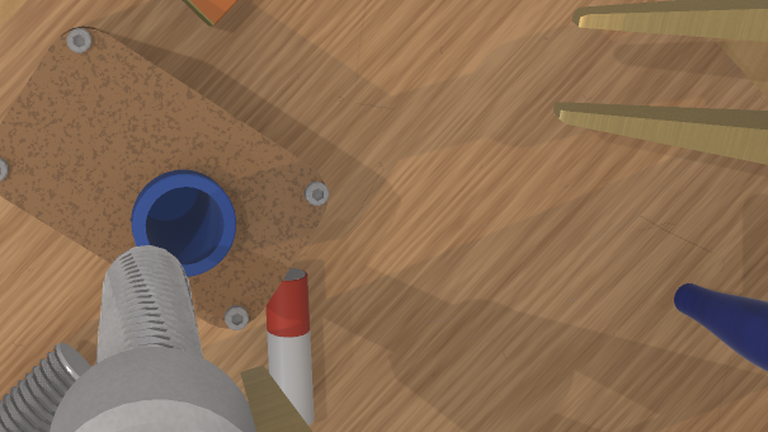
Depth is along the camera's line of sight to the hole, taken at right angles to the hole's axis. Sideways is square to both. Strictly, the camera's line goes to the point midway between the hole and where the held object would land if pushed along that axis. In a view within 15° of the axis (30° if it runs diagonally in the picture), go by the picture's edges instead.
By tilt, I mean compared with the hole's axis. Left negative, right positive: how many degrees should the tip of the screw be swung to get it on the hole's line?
-4°
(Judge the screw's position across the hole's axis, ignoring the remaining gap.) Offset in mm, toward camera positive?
-2 mm
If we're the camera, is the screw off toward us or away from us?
away from us
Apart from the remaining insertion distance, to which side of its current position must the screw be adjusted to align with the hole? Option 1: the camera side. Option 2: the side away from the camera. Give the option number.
1
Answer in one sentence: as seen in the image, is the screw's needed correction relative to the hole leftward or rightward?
Its needed correction is rightward.
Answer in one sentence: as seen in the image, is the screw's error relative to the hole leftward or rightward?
Its error is leftward.
